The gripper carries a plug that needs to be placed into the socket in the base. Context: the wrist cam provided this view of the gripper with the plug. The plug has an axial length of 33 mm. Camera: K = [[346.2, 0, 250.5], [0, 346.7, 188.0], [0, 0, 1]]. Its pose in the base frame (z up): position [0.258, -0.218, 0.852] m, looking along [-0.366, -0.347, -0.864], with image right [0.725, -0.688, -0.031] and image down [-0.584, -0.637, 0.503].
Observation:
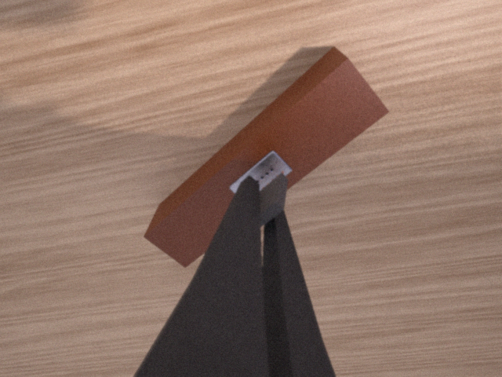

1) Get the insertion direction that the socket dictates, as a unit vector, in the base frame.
[0.00, 0.00, -1.00]
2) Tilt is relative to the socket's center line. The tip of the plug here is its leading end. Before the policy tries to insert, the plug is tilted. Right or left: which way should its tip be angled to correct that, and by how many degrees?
Left, 6 degrees
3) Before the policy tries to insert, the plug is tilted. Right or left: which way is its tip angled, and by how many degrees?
Right, 6 degrees
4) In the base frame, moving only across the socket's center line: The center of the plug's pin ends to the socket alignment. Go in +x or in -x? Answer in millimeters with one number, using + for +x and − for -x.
-3.1
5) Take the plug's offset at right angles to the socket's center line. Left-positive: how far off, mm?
-4.2 mm
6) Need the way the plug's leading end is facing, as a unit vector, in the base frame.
[-0.01, -0.18, -0.98]
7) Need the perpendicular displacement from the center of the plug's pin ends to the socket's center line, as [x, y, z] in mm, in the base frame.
[-3.1, 2.9, 0.0]
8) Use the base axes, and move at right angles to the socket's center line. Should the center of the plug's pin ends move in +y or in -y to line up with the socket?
+y
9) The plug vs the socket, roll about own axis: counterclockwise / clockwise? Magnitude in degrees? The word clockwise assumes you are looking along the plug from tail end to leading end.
counterclockwise, 1°
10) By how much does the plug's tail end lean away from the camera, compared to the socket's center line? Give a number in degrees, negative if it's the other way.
-8
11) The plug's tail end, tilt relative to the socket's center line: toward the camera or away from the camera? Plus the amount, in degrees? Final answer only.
toward, 8°
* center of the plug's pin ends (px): (270, 182)
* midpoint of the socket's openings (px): (259, 179)
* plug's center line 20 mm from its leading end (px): (265, 203)
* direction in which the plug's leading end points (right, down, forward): [0.15, -0.37, 0.92]
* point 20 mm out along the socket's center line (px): (259, 207)
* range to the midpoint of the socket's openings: 13.8 cm
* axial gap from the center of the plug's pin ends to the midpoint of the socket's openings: 1.8 mm
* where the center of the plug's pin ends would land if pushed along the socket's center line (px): (270, 179)
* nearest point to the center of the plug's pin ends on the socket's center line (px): (259, 182)
